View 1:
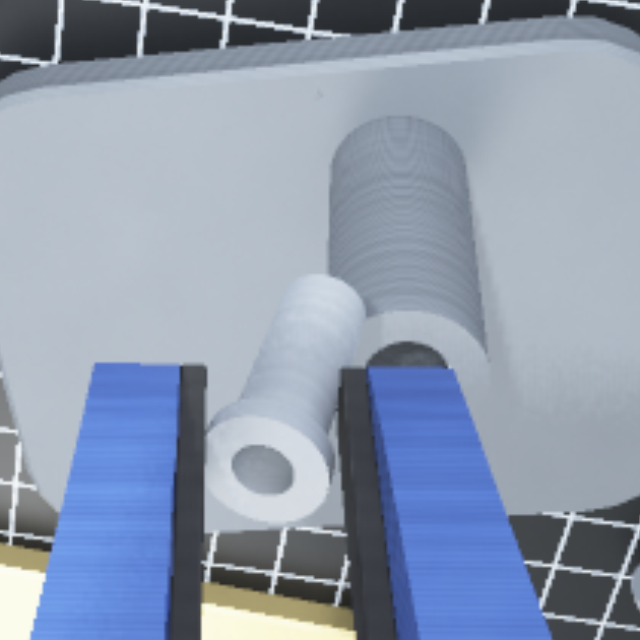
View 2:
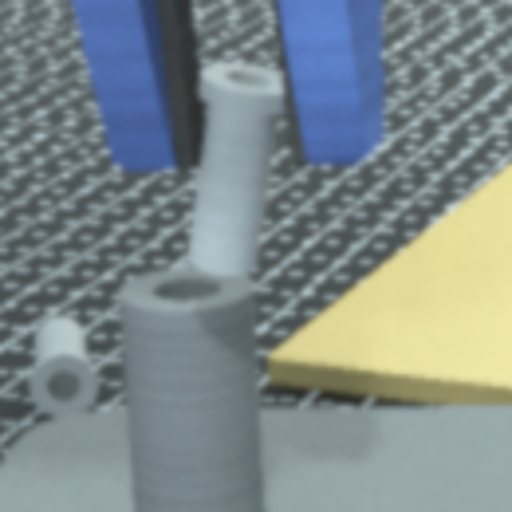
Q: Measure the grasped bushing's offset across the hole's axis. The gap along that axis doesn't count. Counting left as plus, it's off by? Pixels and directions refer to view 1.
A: 7 mm
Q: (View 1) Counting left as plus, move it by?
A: -7 mm
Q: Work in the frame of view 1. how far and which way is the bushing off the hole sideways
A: 7 mm left
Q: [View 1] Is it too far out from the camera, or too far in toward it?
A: Too far in toward the camera, 12 mm.
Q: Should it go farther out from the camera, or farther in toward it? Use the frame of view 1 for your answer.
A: Farther out from the camera, 12 mm.
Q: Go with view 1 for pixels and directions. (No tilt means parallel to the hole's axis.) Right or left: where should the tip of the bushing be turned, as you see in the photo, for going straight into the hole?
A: left
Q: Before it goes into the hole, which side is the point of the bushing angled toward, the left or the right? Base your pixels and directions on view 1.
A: It's angled toward the right.
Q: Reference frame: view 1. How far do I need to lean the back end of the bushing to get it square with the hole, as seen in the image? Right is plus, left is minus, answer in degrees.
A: 11°
